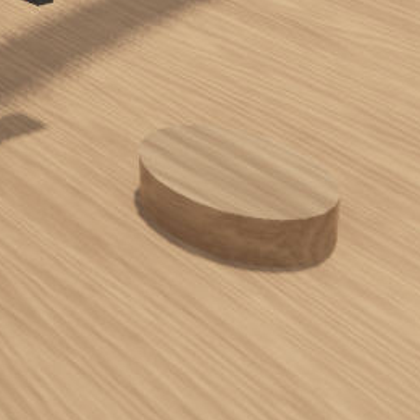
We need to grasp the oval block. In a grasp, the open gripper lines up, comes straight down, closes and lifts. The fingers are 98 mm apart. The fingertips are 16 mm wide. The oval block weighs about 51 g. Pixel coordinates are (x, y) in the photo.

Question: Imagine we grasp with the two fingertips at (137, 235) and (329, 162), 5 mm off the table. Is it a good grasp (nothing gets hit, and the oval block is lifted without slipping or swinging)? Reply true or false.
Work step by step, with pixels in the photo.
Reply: Way in: clear.
The fingers overlap it by 15 mm from their tips.
Width at the pads: 58 mm
Once gripped, the pads press on it head-on.
Weight: about 51 g
Center of mass: (236, 191), 3 mm horizontally from the middle of where it's gripped
The pads can hold that.
Answer: true
